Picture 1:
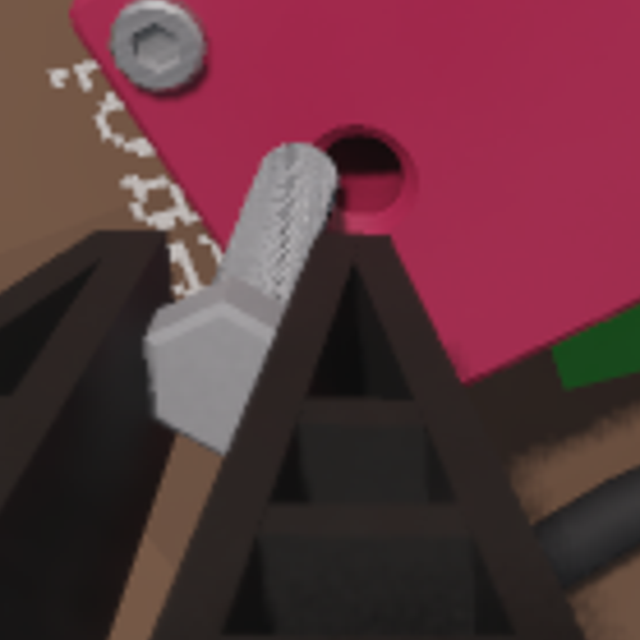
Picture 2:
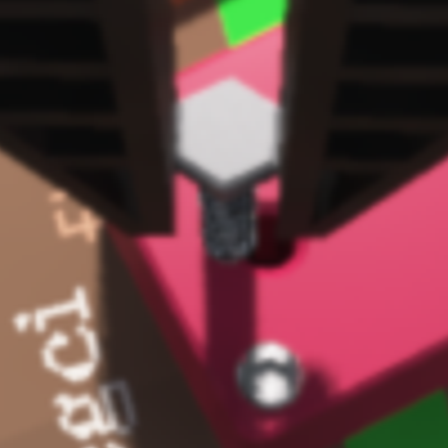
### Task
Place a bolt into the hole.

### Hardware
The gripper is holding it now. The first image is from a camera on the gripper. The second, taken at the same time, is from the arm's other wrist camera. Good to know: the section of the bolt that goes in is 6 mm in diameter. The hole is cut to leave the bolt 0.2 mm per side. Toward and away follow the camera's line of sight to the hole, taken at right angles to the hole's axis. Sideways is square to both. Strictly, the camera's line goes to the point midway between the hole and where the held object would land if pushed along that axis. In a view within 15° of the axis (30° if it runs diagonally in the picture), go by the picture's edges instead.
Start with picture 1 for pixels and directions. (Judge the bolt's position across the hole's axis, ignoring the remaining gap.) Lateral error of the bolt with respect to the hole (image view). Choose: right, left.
Left
